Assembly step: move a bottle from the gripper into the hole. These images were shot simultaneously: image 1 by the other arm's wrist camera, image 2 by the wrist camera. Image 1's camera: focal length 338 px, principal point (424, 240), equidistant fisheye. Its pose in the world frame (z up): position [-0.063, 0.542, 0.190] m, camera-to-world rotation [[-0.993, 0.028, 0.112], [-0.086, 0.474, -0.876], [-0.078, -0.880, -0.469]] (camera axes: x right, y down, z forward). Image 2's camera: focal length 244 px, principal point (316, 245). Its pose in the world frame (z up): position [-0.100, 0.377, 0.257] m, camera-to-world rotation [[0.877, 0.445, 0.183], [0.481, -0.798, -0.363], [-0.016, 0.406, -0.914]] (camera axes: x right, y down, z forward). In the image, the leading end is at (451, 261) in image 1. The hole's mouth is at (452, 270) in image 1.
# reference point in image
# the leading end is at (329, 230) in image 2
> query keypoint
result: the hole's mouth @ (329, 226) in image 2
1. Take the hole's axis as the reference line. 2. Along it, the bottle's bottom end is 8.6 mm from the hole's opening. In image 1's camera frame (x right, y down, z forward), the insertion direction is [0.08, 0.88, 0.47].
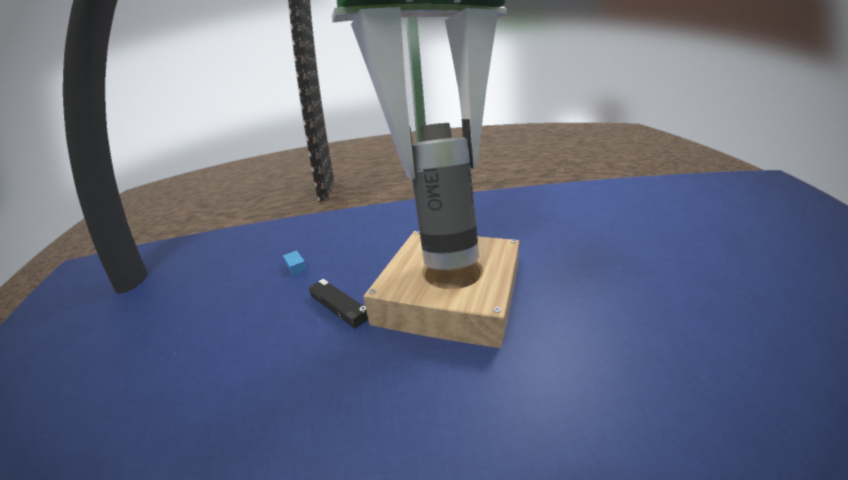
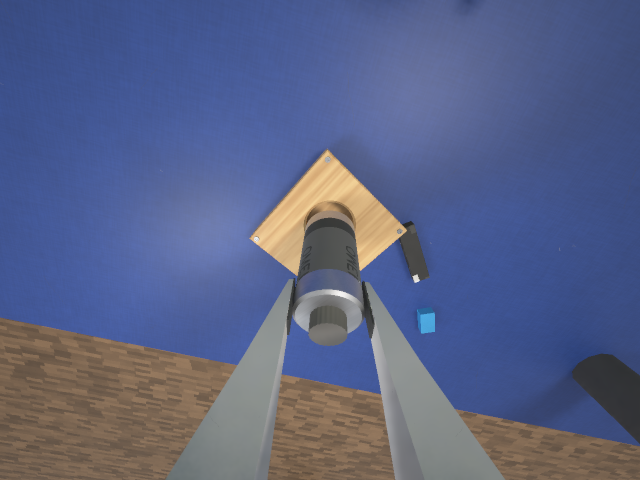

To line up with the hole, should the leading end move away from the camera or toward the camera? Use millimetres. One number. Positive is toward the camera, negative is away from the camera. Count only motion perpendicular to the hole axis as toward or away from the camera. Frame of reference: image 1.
1
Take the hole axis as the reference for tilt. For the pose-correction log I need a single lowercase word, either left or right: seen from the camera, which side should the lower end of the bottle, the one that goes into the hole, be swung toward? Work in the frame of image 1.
left
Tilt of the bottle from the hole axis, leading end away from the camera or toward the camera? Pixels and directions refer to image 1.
toward
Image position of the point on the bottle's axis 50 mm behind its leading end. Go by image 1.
(444, 199)
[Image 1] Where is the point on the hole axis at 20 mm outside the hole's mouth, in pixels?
(451, 249)
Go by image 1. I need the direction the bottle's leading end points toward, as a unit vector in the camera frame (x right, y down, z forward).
[0.13, 0.96, 0.26]
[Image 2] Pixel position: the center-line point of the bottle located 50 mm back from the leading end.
(329, 267)
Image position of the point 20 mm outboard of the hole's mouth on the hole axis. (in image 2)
(330, 234)
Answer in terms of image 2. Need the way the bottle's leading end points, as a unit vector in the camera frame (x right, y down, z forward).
[0.05, -0.60, 0.80]
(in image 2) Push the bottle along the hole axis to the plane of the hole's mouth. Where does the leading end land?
(329, 227)
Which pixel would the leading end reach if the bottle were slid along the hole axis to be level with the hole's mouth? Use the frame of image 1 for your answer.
(452, 270)
